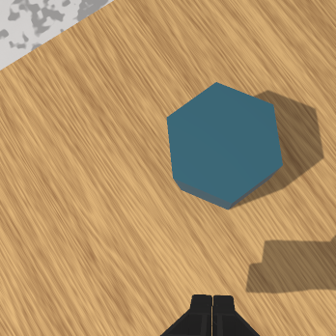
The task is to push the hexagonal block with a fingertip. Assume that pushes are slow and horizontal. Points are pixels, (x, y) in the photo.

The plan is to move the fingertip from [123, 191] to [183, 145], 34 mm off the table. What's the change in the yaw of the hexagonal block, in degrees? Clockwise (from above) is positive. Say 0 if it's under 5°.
10
